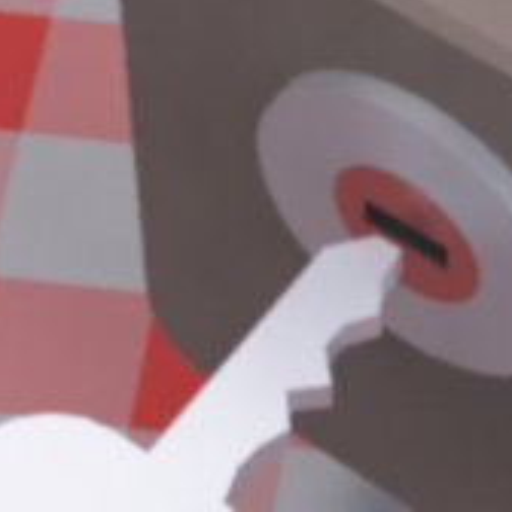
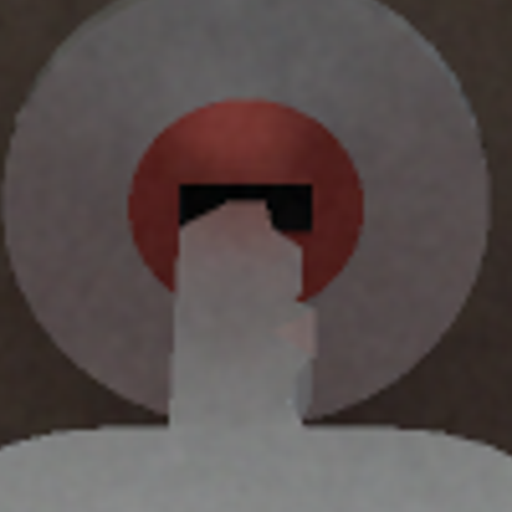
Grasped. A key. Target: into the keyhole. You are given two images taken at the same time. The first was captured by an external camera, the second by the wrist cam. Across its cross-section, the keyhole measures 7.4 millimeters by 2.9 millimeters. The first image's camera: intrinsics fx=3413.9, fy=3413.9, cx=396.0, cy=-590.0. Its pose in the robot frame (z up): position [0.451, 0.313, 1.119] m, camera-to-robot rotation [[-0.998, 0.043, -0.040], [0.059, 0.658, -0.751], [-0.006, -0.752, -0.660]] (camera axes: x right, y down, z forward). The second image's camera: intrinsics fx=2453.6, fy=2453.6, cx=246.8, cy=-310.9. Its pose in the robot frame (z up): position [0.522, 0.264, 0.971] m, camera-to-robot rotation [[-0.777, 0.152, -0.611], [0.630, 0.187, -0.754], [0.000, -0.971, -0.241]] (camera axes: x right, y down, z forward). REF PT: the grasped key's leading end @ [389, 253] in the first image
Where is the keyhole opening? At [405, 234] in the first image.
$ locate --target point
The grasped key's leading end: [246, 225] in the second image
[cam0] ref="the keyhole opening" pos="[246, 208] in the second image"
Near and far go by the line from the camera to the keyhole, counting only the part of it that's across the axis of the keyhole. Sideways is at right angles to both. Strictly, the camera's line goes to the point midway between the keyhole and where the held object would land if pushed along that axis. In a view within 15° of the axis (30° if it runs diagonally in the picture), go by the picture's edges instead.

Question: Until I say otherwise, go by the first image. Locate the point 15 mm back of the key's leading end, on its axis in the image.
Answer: [264, 403]

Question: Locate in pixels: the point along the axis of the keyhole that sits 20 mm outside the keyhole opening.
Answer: [238, 432]

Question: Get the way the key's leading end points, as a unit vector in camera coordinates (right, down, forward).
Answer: [0.58, -0.55, 0.60]

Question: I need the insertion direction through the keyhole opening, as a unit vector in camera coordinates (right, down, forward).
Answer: [0.58, -0.54, 0.61]

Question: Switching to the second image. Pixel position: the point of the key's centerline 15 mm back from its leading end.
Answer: [246, 366]

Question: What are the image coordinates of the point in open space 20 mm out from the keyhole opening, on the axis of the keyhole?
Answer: [246, 395]

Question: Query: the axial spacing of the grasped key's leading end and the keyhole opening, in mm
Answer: 2.0

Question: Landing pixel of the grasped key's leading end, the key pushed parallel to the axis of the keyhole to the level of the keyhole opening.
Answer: [246, 208]

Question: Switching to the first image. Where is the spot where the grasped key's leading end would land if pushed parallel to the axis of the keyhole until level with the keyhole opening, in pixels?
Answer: [405, 234]

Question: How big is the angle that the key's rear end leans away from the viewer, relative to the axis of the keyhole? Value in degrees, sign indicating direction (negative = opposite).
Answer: 0

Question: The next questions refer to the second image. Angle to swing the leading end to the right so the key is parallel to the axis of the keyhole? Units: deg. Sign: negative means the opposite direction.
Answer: 0
